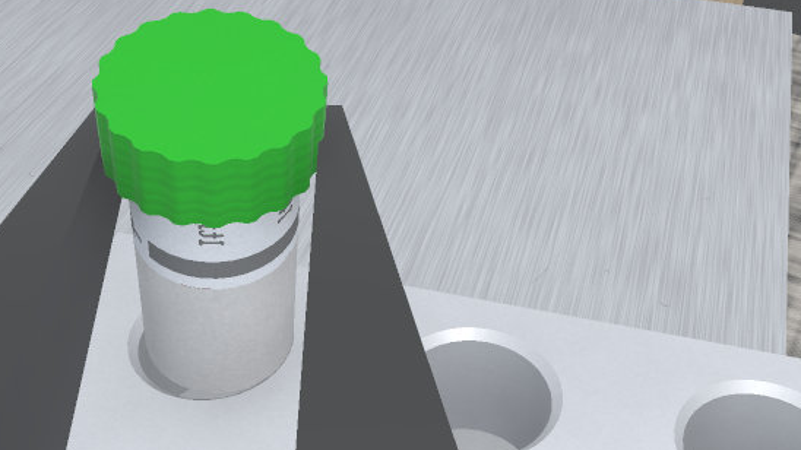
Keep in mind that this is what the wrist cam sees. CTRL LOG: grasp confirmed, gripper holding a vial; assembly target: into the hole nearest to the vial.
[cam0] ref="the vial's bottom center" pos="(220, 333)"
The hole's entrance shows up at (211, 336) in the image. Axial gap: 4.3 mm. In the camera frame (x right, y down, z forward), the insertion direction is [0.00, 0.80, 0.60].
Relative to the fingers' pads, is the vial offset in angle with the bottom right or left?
left
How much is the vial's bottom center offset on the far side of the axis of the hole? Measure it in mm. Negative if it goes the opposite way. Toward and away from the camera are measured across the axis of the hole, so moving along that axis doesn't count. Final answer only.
-3.7
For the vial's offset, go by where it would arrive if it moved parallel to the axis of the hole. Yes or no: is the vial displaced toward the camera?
Yes
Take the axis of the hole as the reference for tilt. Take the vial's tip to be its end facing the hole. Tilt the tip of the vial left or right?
Right
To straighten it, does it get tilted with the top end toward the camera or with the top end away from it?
Top away
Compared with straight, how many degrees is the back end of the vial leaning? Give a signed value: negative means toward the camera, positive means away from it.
-9°
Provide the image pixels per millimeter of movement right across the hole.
5.2
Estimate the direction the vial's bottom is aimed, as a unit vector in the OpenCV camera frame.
[-0.07, 0.70, 0.71]
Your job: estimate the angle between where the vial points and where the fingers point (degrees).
82°
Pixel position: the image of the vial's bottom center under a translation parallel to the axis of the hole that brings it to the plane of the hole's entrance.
(221, 349)
